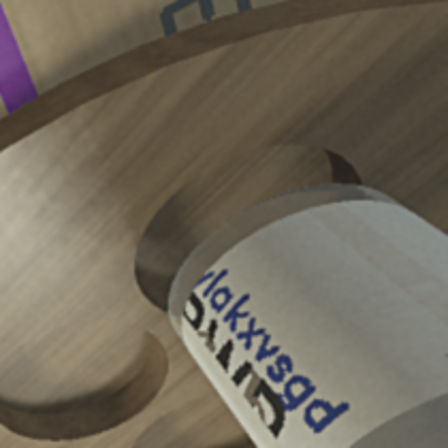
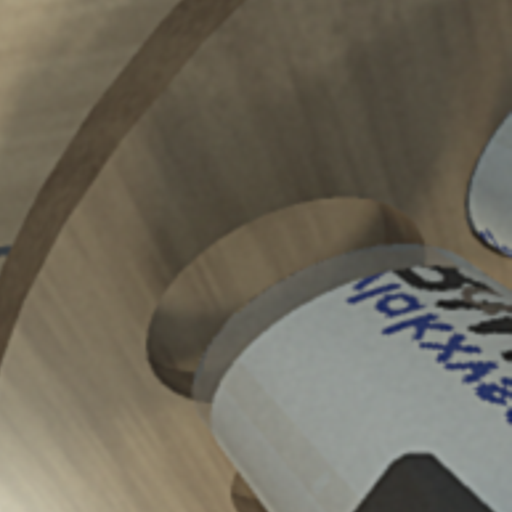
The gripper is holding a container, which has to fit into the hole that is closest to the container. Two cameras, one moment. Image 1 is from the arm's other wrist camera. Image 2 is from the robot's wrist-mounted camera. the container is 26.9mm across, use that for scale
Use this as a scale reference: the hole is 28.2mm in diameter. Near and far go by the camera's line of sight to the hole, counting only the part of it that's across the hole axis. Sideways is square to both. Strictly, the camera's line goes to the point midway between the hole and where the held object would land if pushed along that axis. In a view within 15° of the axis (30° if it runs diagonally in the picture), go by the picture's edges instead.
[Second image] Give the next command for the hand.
It's lined up and straight, so slide it straight in.
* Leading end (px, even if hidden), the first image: (273, 268)
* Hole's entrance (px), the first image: (244, 240)
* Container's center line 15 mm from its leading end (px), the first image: (352, 348)
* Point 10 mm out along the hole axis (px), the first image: (289, 284)
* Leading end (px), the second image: (319, 343)
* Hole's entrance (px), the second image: (280, 310)
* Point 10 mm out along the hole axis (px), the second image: (337, 367)
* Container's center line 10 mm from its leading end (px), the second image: (385, 407)
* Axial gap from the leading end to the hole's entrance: 6.3 mm
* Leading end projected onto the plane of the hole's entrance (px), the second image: (284, 309)
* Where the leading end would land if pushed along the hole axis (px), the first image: (245, 242)
